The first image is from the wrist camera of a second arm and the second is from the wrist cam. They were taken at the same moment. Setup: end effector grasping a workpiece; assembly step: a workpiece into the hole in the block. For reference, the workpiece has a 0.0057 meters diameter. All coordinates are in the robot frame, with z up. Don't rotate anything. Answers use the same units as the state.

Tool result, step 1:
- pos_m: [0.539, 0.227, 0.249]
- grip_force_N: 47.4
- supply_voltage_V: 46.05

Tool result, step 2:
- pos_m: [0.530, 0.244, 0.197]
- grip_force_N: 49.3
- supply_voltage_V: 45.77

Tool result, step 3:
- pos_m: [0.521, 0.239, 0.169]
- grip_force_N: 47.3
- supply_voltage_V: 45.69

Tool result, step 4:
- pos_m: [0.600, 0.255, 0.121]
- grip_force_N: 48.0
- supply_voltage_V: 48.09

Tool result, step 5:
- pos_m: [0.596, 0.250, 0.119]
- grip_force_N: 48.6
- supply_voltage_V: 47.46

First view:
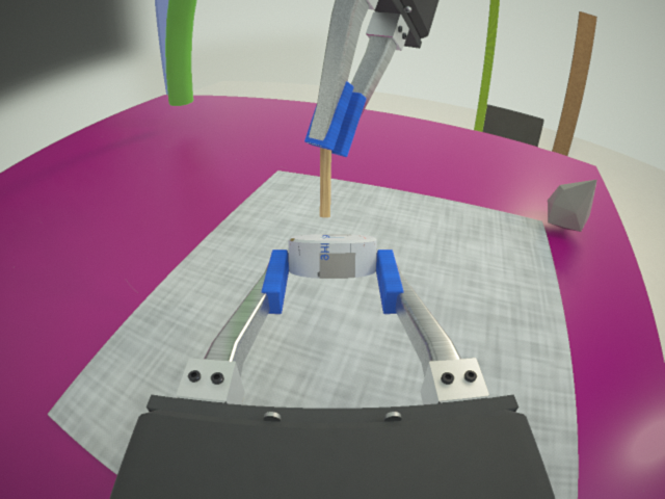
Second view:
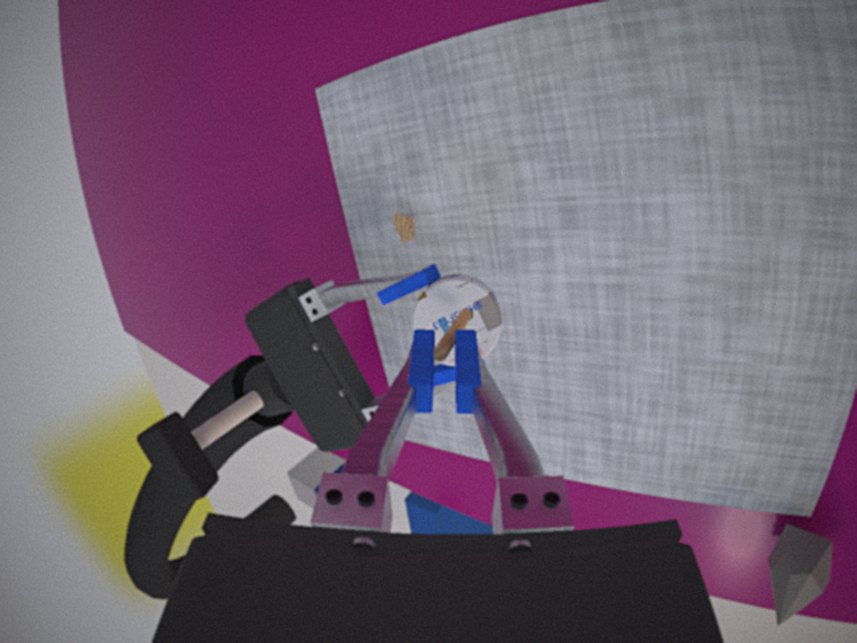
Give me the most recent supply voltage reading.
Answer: 47.46 V
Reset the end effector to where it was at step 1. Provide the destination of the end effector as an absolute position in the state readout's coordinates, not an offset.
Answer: [0.539, 0.227, 0.249]
